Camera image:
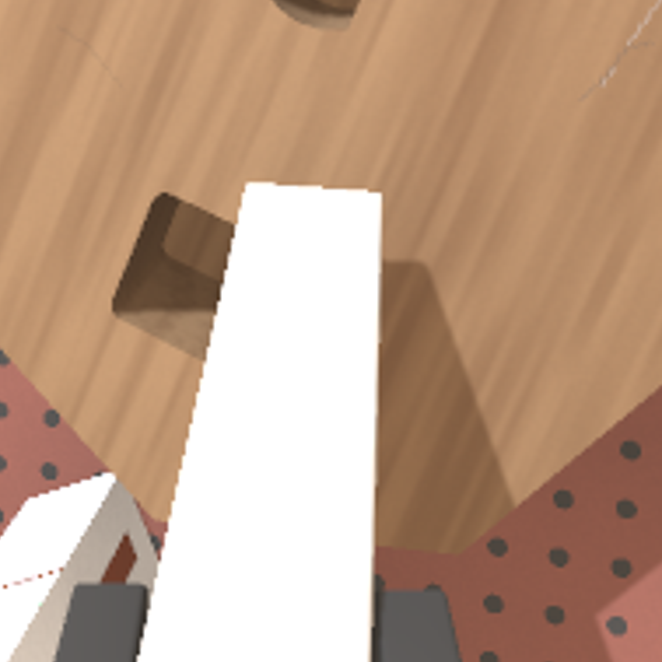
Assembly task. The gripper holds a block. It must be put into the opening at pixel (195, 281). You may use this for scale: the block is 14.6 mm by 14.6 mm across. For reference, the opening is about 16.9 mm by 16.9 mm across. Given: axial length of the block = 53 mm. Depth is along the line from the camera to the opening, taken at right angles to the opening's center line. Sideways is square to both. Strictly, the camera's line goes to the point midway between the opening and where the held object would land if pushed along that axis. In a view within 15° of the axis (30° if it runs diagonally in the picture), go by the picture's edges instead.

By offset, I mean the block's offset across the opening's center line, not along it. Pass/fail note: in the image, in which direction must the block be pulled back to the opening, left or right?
Left
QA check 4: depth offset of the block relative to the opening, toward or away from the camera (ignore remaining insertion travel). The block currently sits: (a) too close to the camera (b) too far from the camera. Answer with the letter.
a
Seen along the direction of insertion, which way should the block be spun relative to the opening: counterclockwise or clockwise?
It should be spun clockwise.
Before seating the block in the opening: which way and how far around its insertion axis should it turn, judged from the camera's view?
clockwise 19°
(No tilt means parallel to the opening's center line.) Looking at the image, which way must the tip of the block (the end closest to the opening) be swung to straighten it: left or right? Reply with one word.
right
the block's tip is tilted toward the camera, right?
yes
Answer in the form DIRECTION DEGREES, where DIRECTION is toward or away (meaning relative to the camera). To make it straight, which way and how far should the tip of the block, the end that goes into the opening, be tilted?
away 16
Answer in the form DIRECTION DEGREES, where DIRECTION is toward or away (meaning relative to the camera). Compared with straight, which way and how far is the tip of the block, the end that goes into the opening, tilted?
toward 16
